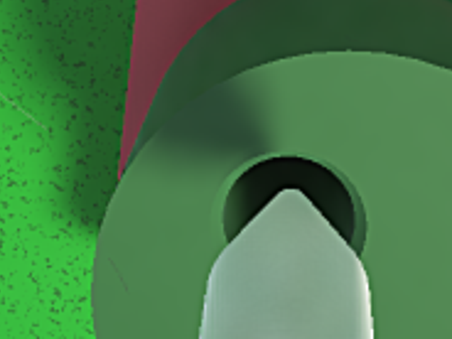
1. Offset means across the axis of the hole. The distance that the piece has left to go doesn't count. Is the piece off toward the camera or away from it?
toward

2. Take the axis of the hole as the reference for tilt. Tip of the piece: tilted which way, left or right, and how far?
2° to the left

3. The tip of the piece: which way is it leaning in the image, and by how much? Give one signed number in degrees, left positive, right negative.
2°
